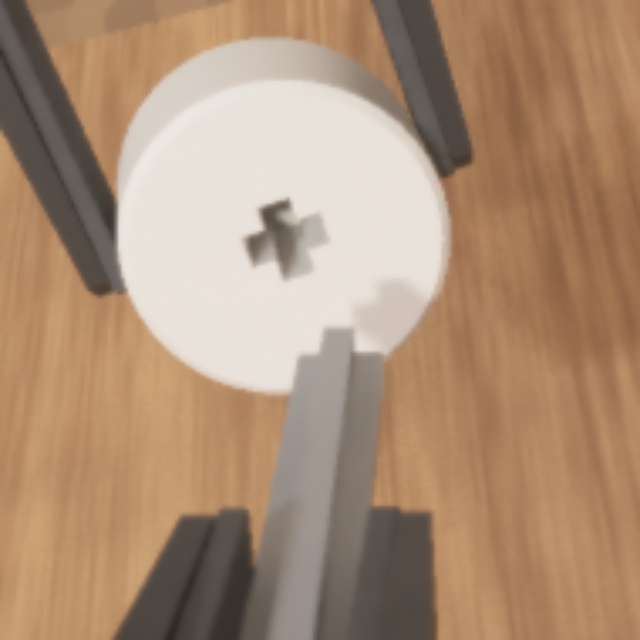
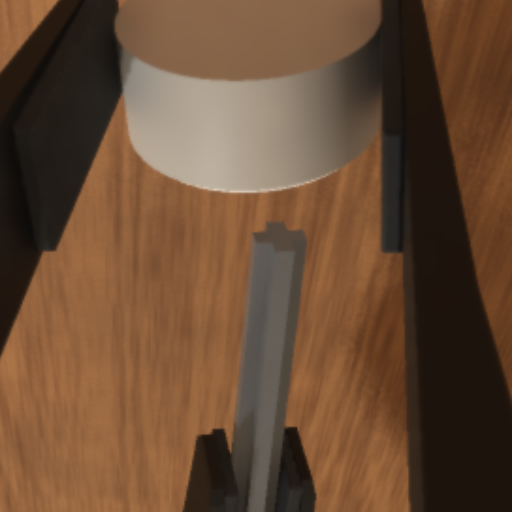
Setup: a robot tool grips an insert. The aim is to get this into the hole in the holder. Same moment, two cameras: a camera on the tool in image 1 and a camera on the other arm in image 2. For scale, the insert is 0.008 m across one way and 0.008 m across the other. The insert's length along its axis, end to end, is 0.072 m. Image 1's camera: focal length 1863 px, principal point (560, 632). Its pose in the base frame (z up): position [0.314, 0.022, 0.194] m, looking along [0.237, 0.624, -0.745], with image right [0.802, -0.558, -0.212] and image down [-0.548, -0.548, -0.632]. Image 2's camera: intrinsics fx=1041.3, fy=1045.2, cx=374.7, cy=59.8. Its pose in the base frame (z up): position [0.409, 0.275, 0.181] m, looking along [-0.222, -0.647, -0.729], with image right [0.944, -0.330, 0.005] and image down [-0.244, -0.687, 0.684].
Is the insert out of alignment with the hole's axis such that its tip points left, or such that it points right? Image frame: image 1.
Right
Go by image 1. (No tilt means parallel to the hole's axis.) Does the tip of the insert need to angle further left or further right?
Further left
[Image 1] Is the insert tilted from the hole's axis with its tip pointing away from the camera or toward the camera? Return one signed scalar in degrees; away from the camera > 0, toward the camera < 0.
5
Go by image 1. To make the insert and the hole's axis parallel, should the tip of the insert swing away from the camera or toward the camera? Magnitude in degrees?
Toward, 5 degrees
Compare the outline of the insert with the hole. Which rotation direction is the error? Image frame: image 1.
Clockwise
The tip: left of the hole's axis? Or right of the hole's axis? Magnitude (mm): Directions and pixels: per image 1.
Right, 2 mm
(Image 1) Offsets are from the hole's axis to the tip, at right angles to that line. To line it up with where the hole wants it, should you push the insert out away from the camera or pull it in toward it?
Pull in
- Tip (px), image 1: (341, 366)
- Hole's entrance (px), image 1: (286, 240)
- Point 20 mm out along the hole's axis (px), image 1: (303, 315)
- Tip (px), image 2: (279, 236)
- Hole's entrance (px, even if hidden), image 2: (257, 124)
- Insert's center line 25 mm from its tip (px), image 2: (265, 366)
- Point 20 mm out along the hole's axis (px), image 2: (264, 238)
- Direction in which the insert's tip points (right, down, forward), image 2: [0.13, -0.91, -0.40]
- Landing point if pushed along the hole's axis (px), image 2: (273, 106)
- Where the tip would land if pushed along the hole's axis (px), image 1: (318, 275)
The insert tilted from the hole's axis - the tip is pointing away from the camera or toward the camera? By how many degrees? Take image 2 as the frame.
Away, 5 degrees
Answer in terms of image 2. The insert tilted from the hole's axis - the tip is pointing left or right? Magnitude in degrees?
Right, 8 degrees
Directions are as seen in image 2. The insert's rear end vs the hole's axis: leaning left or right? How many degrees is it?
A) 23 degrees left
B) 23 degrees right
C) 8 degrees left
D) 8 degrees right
C
